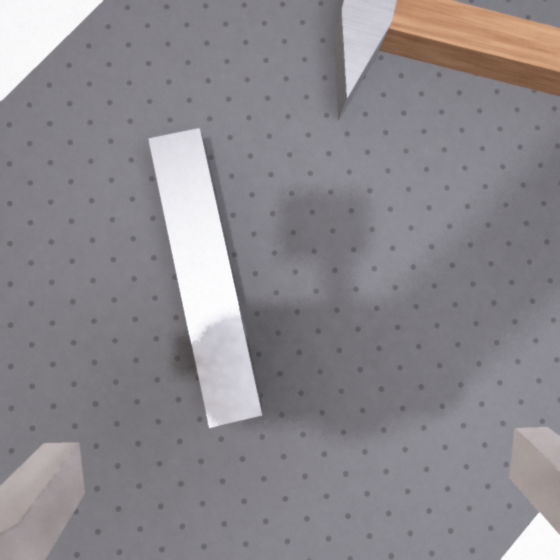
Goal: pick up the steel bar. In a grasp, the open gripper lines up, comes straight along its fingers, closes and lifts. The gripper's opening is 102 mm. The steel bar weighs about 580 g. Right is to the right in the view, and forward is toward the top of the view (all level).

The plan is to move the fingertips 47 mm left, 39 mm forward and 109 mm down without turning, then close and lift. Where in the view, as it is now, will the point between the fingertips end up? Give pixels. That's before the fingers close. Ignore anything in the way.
[186, 302]

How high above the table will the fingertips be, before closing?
11 mm

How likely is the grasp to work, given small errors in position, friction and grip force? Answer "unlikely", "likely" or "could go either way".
likely

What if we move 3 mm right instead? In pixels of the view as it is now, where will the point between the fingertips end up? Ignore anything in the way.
[311, 460]

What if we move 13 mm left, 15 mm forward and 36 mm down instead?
[251, 374]

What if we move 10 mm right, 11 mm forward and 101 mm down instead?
[304, 360]
